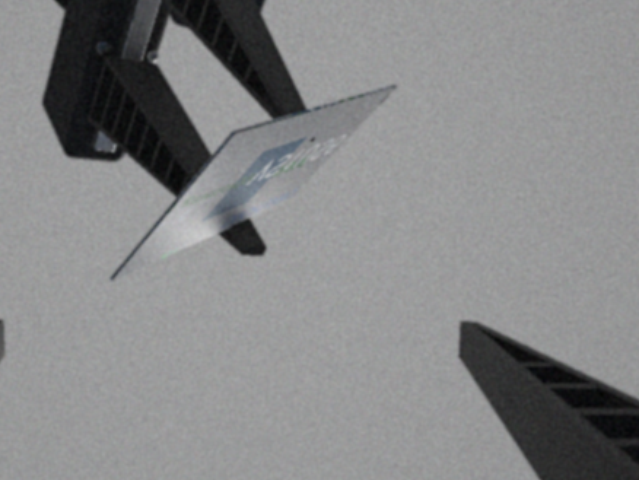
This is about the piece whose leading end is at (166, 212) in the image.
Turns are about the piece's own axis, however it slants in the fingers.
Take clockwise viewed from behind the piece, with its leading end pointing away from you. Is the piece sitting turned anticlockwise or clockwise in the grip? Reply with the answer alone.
anticlockwise

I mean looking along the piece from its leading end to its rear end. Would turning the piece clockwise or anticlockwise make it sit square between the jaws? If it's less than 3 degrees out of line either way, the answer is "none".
anticlockwise

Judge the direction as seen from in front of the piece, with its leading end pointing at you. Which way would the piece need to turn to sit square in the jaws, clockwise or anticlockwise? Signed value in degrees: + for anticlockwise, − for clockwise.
18

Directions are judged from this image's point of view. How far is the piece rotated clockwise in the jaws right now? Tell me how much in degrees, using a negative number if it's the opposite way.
18
